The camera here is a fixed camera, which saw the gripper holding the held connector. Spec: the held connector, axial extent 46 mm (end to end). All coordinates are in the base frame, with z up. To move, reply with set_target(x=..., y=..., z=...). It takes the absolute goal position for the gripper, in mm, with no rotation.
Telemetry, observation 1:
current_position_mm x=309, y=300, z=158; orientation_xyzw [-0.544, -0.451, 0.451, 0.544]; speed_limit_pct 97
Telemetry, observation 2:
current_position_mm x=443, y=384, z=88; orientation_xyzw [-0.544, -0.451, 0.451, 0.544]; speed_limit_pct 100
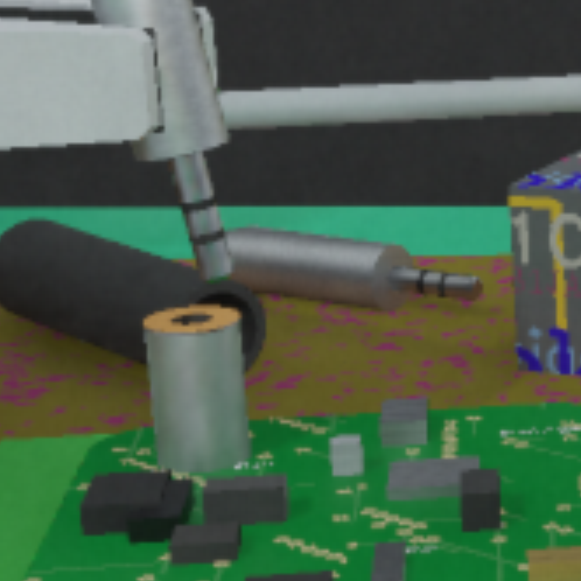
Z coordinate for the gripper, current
88
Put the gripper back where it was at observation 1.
set_target(x=309, y=300, z=158)
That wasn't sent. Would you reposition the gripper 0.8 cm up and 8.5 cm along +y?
set_target(x=443, y=469, z=96)
